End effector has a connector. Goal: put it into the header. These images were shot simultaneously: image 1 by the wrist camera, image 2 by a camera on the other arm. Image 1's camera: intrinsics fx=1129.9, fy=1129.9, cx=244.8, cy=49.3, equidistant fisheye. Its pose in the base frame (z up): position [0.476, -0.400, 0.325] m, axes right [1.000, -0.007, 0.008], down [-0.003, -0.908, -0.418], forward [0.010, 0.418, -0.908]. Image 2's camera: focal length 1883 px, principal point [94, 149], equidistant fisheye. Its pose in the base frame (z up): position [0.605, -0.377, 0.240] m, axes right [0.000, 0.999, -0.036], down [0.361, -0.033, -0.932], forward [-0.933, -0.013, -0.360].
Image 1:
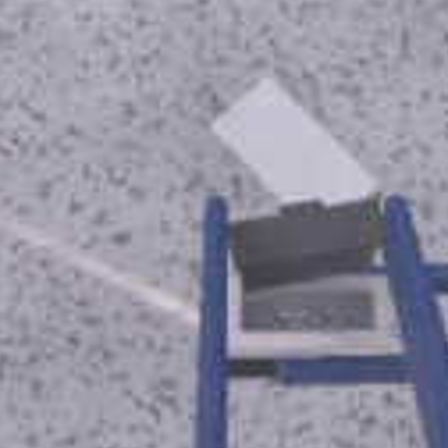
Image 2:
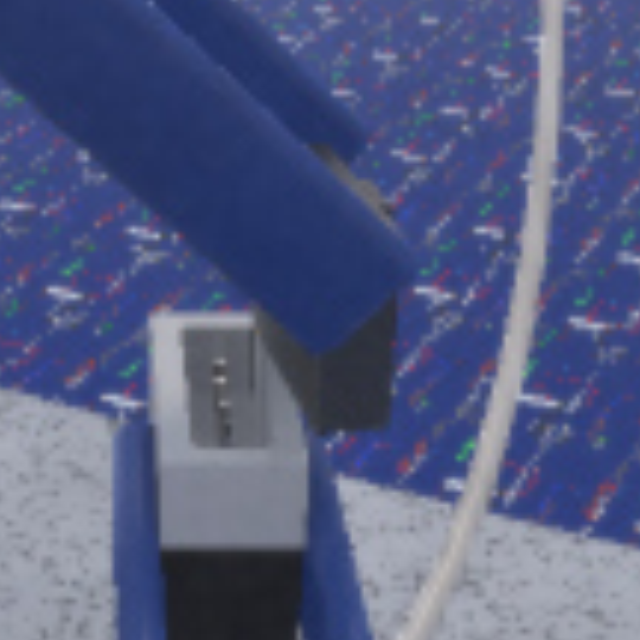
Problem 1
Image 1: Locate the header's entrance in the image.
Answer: [307, 311]

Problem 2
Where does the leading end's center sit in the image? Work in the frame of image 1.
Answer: [302, 263]

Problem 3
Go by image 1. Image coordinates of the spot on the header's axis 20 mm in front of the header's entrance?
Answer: [318, 272]

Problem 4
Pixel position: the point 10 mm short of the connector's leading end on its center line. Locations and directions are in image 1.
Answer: [305, 241]

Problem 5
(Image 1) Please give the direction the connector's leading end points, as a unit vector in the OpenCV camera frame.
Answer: [0.00, 0.45, 0.89]

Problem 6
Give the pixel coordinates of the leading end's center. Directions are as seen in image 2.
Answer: [317, 375]

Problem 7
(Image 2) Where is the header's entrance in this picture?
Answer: [225, 383]

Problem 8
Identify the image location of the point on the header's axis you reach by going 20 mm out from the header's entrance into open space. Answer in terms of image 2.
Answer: [233, 121]

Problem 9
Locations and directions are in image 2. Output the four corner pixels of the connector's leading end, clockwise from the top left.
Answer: [250, 325], [319, 319], [391, 430], [314, 438]

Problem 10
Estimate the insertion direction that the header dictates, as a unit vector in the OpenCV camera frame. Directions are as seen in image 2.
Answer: [0.00, 0.93, 0.36]

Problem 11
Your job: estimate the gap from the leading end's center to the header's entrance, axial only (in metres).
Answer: 0.0003 m

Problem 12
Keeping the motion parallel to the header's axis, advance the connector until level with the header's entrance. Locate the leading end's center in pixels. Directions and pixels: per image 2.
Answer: [317, 378]

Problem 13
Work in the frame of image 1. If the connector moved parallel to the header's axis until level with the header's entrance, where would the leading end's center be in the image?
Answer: [302, 263]

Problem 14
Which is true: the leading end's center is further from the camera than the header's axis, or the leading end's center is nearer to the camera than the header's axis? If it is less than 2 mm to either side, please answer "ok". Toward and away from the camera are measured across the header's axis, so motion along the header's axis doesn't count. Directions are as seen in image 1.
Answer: further

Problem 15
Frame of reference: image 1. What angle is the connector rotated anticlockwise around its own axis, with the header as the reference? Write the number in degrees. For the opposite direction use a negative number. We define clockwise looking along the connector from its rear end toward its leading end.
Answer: 10

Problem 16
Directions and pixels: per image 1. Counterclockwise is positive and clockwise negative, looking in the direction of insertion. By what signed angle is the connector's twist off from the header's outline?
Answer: +10°

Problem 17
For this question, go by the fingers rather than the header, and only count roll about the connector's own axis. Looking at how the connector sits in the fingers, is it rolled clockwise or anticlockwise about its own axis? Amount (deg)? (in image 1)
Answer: anticlockwise, 10°

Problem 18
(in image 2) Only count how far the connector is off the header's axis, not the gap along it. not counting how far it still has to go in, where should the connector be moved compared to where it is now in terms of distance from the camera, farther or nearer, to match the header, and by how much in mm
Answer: nearer, 1.3 mm

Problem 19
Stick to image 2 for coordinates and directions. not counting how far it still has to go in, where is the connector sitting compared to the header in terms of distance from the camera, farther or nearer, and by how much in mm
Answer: farther, 1.3 mm
